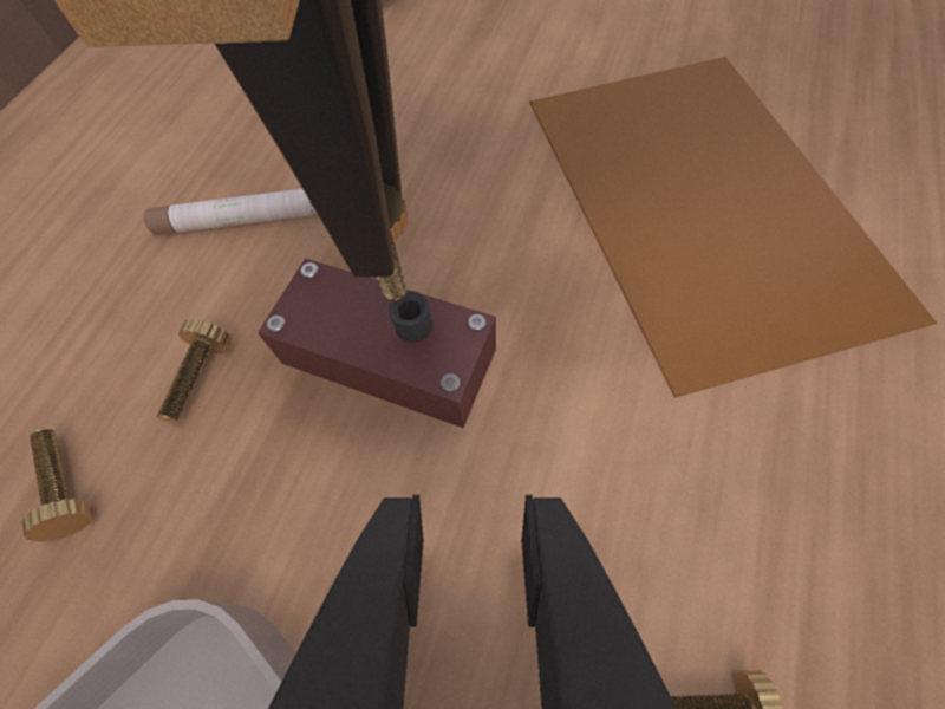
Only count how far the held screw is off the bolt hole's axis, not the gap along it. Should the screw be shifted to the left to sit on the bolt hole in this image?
No
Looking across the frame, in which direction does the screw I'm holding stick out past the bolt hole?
To the left.
